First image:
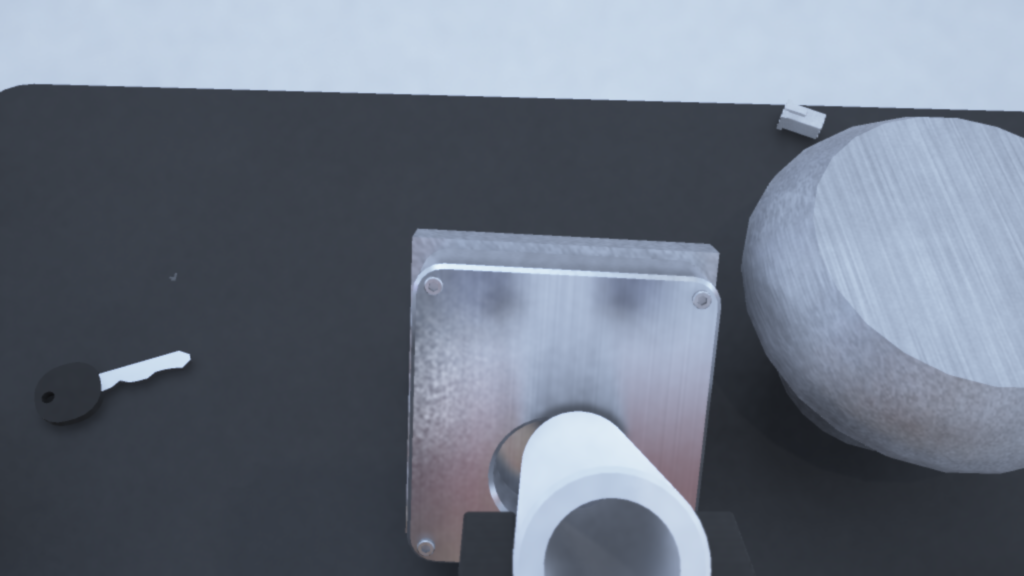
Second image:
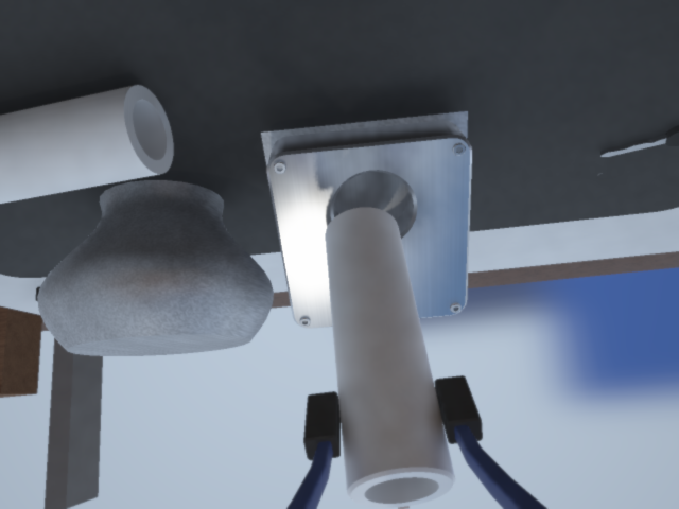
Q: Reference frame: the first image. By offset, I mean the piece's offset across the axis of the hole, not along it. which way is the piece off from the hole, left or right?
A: right
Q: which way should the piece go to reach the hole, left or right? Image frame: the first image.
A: left
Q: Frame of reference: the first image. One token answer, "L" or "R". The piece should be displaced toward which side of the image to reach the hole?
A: L
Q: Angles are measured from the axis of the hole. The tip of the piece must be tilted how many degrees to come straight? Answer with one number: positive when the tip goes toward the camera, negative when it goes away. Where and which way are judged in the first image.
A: +17.5°
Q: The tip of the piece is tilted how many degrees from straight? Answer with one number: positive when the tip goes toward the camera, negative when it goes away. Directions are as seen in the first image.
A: -17.5°
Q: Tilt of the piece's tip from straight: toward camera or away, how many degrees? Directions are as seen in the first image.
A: Away, 17.5°
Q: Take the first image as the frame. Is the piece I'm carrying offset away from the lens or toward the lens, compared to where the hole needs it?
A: It's offset toward the lens.
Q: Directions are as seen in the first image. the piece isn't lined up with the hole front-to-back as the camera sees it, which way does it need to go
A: back, away from the camera
